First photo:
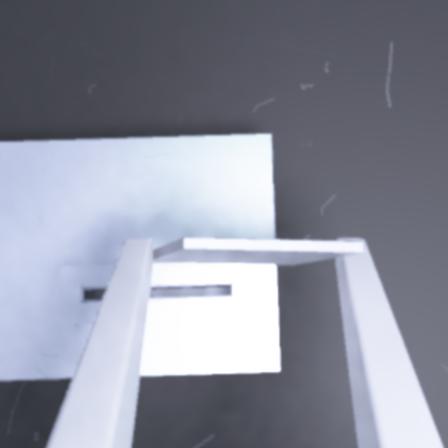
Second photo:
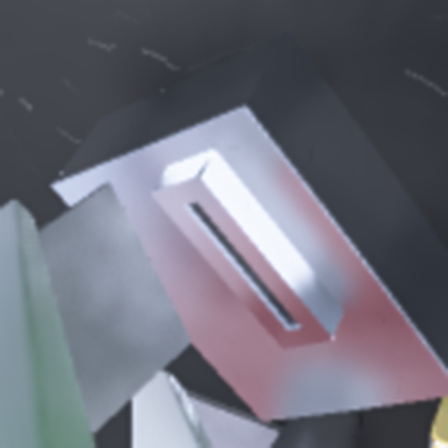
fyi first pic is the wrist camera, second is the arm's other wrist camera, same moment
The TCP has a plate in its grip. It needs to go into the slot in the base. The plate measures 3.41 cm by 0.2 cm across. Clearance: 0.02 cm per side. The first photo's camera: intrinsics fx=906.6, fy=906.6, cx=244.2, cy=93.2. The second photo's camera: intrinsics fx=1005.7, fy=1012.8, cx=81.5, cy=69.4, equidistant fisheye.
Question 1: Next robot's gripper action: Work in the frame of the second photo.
Tilt the plate's back end 14 degrees to the right and 9 degrees away from the viewer, pivoting on its leading end. Shift the plate 16.2 mm to the right and 2.2 mm away from the viewer. Then guide it straight in.
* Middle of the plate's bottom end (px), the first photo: [219, 259]
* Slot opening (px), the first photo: [156, 292]
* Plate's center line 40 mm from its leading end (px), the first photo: [274, 245]
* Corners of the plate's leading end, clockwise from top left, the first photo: [143, 253], [291, 256], [292, 265], [143, 262]
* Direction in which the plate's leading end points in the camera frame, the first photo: [-0.28, 0.23, 0.93]
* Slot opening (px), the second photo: [244, 268]
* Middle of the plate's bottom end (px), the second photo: [148, 263]
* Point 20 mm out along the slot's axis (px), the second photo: [202, 346]
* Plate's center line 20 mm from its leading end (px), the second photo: [80, 319]
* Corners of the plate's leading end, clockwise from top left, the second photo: [103, 184], [110, 181], [192, 340], [184, 342]
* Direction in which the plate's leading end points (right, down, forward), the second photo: [0.63, -0.35, 0.70]
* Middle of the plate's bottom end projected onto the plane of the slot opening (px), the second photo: [175, 221]
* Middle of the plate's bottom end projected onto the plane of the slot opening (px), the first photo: [220, 262]
